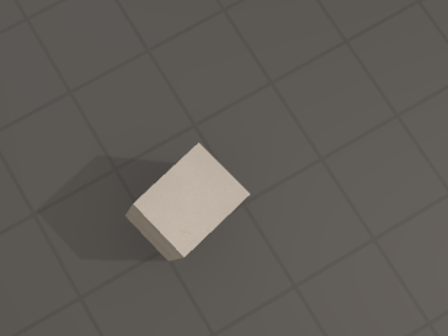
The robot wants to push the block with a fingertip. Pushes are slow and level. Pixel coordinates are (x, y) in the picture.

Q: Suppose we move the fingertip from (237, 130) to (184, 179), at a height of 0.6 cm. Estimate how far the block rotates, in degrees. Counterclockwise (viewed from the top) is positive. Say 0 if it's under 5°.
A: 27
